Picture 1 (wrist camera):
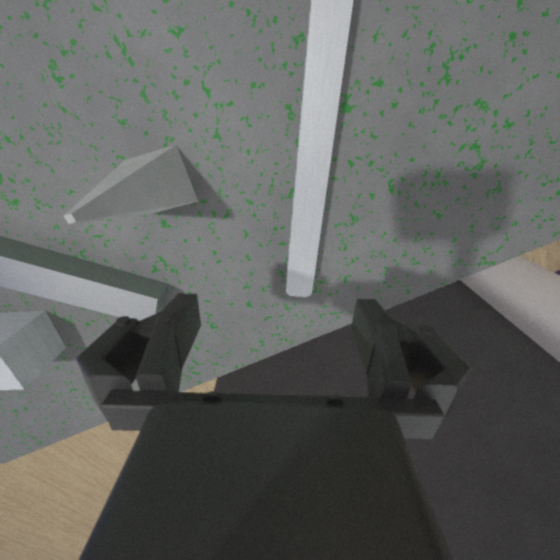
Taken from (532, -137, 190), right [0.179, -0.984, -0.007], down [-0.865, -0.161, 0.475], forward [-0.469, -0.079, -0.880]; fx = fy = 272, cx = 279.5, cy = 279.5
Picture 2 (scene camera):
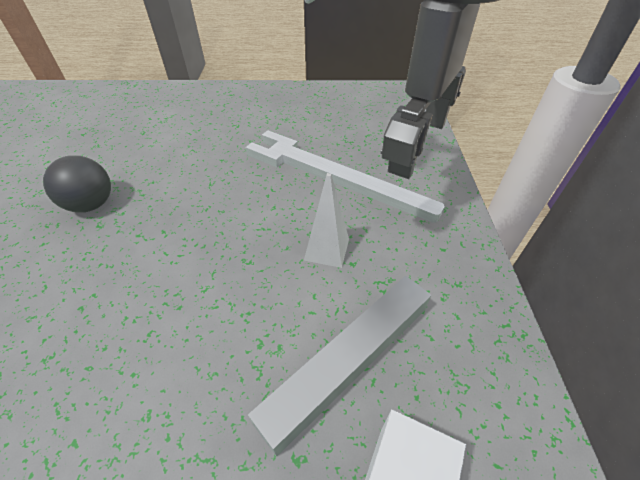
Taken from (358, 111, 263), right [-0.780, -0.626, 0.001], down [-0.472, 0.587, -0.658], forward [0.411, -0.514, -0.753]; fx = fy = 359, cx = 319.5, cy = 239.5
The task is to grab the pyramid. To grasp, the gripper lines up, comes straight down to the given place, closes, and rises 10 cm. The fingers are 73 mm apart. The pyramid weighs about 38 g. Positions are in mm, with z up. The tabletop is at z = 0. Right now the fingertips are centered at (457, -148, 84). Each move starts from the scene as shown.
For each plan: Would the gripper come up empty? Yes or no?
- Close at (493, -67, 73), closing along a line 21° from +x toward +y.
No
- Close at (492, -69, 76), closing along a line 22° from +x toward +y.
No
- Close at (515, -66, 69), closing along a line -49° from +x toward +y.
Yes
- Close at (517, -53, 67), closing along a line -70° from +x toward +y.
Yes
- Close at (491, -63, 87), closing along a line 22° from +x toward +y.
No
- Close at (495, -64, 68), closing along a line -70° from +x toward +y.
No
